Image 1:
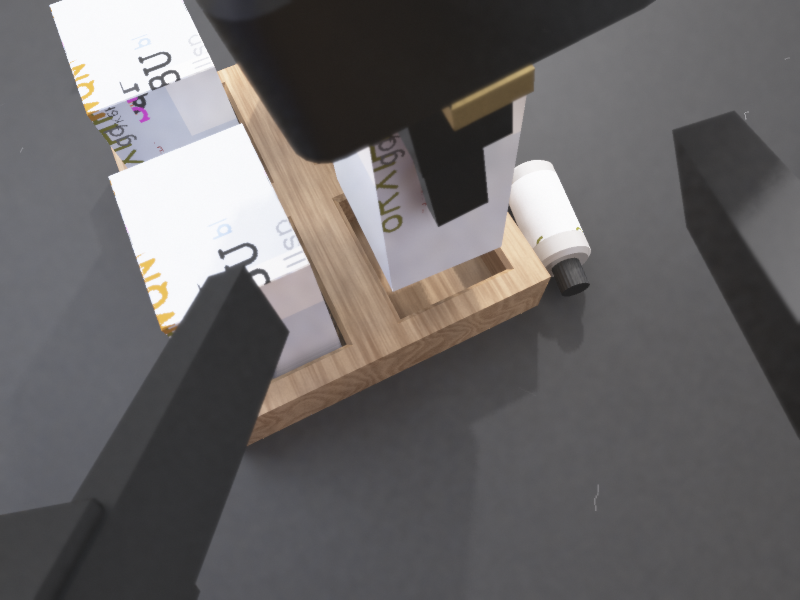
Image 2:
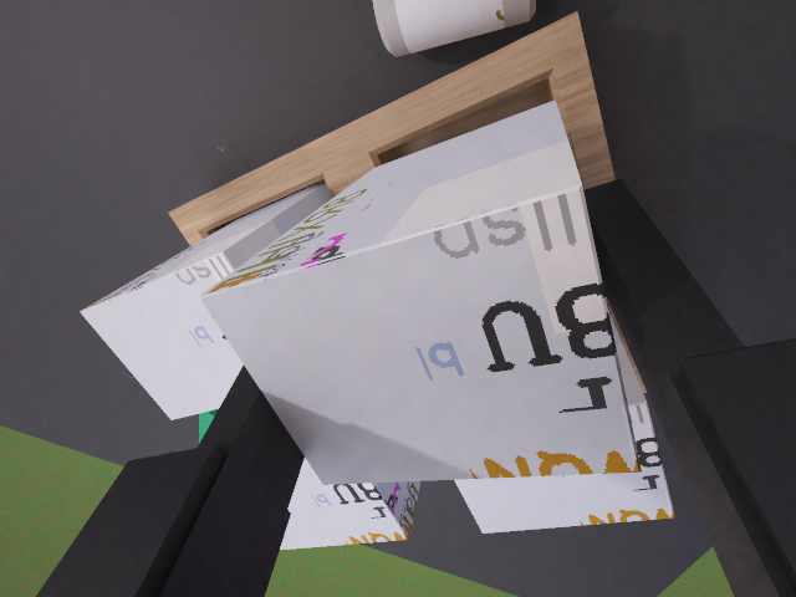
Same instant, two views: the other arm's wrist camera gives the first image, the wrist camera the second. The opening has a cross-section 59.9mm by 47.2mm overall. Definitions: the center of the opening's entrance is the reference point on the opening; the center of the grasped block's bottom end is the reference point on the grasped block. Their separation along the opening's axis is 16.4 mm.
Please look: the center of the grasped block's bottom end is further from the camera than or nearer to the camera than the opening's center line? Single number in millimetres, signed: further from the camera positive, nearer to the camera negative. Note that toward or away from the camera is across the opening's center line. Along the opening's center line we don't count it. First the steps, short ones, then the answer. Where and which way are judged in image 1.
Image 1: tip at (416, 212), opening at (419, 232)
Image 2: tip at (478, 205), opening at (480, 188)
Let g be the gap along the axis, d the offset away from image 1's camera, and s the offset to the right in image 1
s ≈ -1.4 mm
In image 1 it looks 7.8 mm out along the axis: 0.5 g + 0.87 d + 0.01 s = 7.8
In image 2 it looks 0.6 mm across the axis (right is positive): -1.0 d - 0.08 s = 0.6
Solving: g = 16.5 mm, d = -0.5 mm
Answer: -0.5
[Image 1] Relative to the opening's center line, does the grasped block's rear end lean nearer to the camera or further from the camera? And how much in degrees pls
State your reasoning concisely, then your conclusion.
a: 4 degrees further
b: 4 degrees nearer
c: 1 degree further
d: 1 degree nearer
If it were straight, the grasped block would be seen about 32° from end-on
It's seen about 36° from end-on
Its rear end leans 36 - 32 = 4° further from the camera, so its tip points nearer to the camera
Answer: a
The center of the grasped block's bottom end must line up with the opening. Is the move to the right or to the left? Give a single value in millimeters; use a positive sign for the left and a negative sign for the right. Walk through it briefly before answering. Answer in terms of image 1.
Tip at (416, 212), opening at (419, 232)
Gap along the axis ≈ 16.4 mm
Pushed straight in, it lands at (416, 233)
Its miss has a component of 3.5 px to the left
Scale that way ≈ 2.45 px/mm
Offset = 3.5 / 2.45 = 1.4 mm
Answer: -1.4
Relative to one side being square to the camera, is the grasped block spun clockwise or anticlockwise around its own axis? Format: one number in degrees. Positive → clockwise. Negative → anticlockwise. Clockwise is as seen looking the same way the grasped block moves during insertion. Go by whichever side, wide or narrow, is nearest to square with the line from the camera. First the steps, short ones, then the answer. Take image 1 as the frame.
Across its tip, its midline runs from (363, 233) to (467, 191)
Square to the camera, that would run from (359, 216) to (472, 207)
So it's rolled about 21° anticlockwise
Answer: -21
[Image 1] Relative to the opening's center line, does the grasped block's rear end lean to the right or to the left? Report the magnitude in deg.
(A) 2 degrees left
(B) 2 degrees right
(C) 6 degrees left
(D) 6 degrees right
A
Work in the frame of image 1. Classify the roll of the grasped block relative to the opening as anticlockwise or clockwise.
clockwise
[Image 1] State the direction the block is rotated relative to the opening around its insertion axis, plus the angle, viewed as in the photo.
clockwise, 2°
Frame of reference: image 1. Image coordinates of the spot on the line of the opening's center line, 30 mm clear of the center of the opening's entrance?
(419, 190)
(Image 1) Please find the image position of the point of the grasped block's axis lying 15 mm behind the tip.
(414, 187)
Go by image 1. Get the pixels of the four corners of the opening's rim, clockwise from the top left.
(337, 199), (437, 157), (507, 267), (400, 317)
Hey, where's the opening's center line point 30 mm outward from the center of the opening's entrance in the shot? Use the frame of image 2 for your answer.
(475, 214)
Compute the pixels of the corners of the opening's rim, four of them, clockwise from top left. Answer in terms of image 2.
(375, 155), (549, 77), (586, 220), (427, 272)
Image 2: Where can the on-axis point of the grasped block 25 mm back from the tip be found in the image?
(467, 234)
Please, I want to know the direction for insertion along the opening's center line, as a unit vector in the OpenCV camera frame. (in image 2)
[0.19, -0.49, 0.85]
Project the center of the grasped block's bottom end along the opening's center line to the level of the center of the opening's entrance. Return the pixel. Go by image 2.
(481, 192)
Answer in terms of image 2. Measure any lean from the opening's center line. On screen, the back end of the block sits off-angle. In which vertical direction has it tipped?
Down
